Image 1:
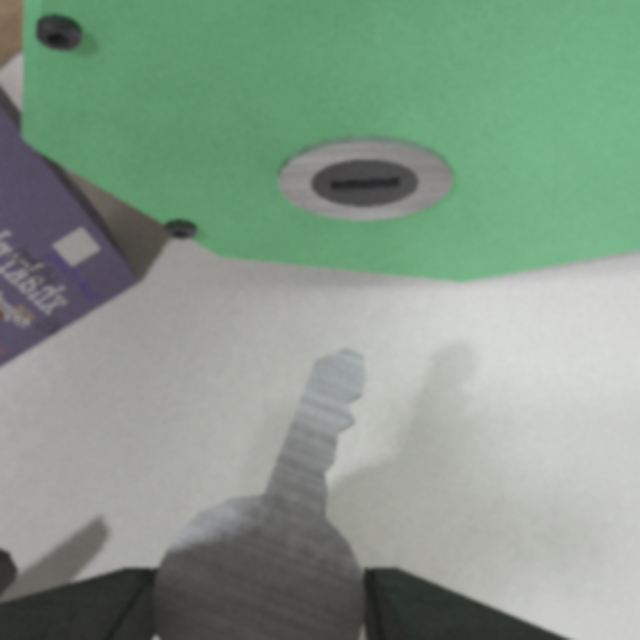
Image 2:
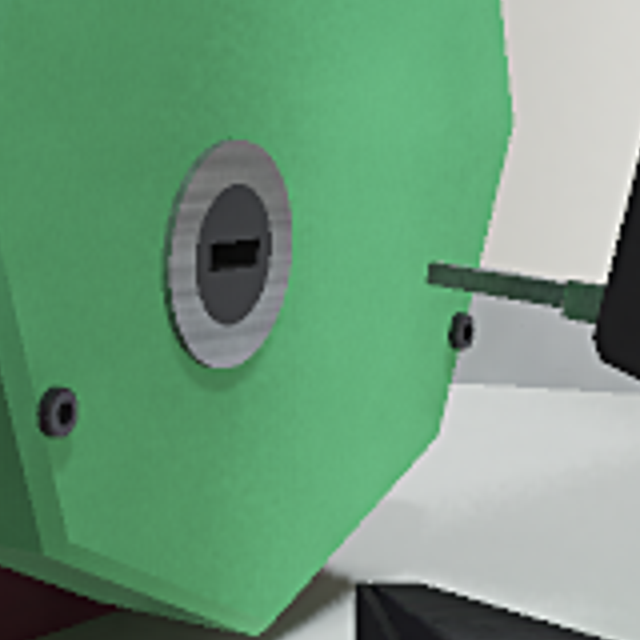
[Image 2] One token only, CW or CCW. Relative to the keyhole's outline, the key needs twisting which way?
CCW
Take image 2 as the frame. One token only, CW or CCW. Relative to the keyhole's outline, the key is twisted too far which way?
CW
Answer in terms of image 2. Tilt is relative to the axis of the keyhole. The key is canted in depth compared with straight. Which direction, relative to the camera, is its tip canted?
Away from the camera
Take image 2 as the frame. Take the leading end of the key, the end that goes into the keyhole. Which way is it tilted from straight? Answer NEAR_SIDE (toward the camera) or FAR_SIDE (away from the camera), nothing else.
FAR_SIDE
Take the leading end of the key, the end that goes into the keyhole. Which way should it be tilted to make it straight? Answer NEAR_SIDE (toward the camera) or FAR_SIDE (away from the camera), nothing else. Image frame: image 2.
NEAR_SIDE
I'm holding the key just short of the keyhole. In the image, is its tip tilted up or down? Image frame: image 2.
Up
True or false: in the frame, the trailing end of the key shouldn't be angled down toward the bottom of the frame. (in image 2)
True
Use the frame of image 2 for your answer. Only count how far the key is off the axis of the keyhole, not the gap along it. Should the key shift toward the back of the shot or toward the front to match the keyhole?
Toward the back
